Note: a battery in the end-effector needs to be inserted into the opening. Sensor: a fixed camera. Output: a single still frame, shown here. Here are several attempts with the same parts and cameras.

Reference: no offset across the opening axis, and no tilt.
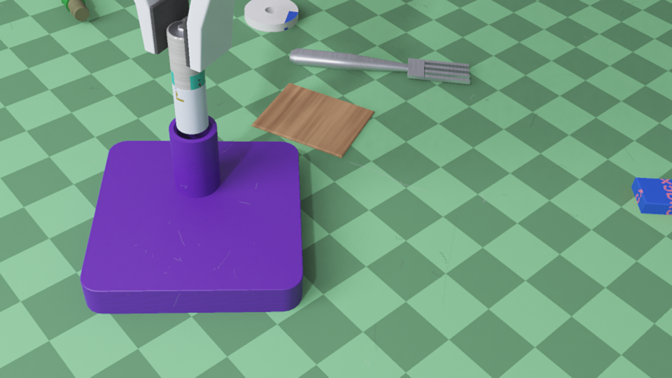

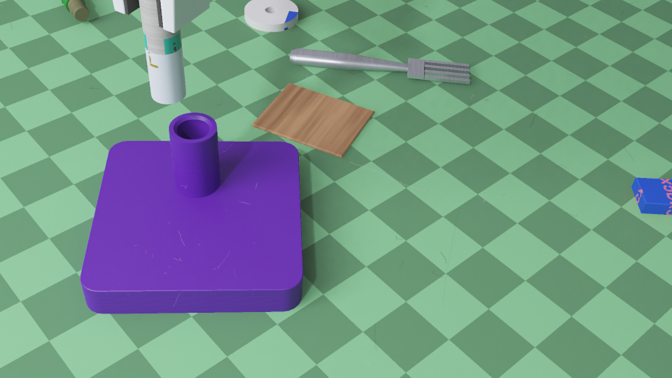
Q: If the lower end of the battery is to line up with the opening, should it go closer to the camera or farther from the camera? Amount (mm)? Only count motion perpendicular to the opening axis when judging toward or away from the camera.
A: farther, 11.3 mm
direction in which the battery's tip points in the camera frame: [-0.06, 0.72, 0.69]
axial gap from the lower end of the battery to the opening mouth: 27.7 mm

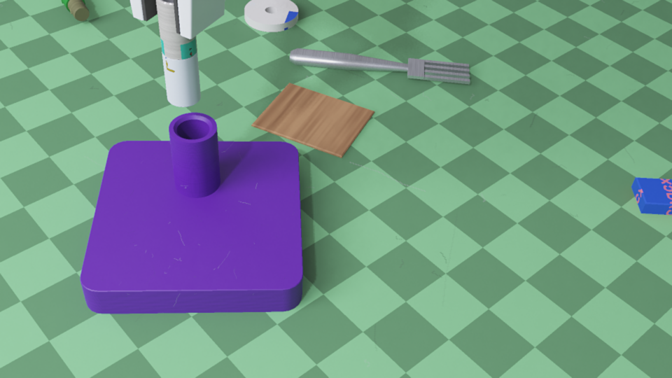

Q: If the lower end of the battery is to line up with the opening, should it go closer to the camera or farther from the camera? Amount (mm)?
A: farther, 3.2 mm
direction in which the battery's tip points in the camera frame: [-0.06, 0.72, 0.69]
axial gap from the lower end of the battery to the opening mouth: 19.5 mm

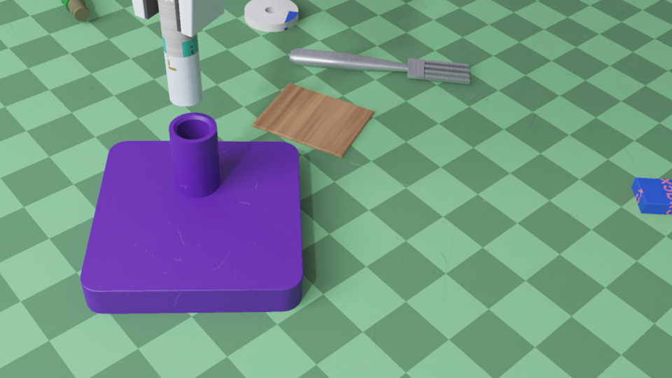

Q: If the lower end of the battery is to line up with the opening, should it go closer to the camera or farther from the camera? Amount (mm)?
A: farther, 0.6 mm
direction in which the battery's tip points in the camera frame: [-0.03, 0.77, 0.64]
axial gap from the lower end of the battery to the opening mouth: 17.1 mm

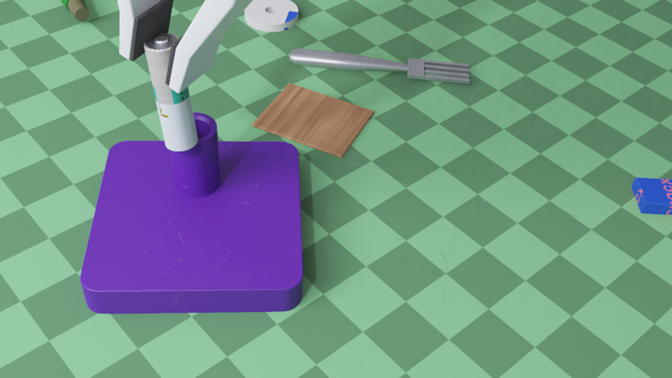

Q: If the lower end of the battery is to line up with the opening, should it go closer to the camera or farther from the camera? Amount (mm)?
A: farther, 10.9 mm
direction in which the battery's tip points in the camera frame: [0.04, 0.77, 0.64]
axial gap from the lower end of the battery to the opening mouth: 0.9 mm

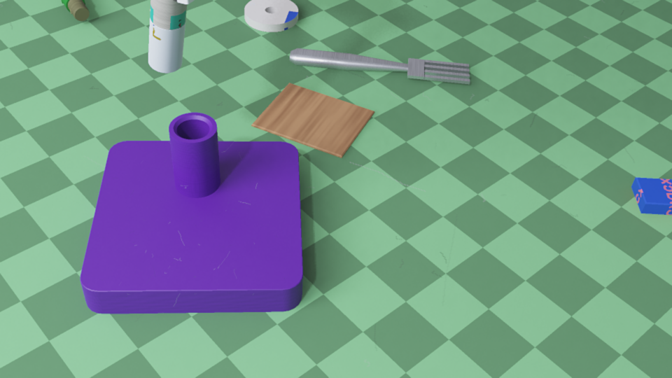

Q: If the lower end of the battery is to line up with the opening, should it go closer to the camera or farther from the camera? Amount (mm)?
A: closer, 7.7 mm
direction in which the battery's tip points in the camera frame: [-0.21, 0.61, 0.76]
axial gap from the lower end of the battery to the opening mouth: 30.9 mm

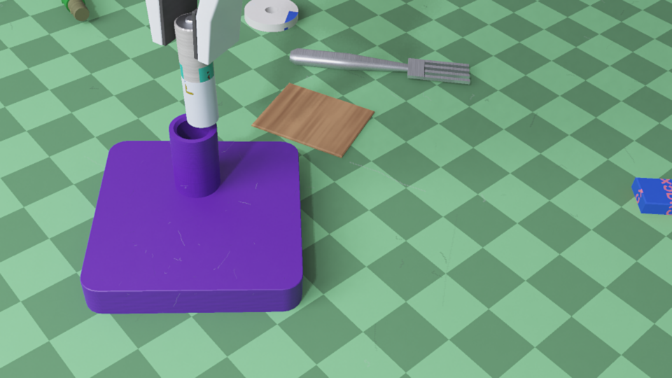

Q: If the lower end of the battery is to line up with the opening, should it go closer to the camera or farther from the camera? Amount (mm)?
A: closer, 1.2 mm
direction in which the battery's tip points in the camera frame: [-0.02, 0.74, 0.68]
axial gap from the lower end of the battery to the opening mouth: 3.6 mm

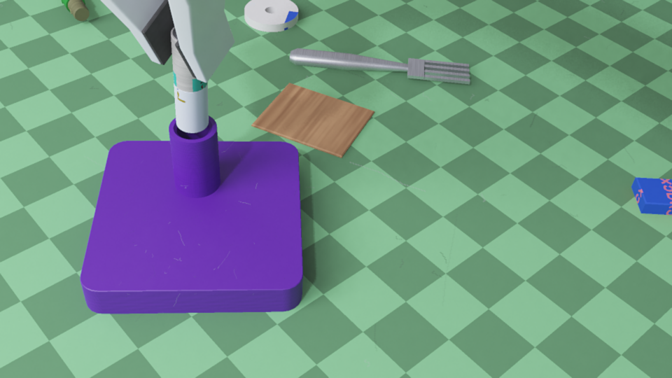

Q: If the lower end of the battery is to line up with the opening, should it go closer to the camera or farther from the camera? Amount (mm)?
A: 0.0 mm
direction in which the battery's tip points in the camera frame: [-0.11, 0.66, 0.74]
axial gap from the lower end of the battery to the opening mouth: 2.8 mm
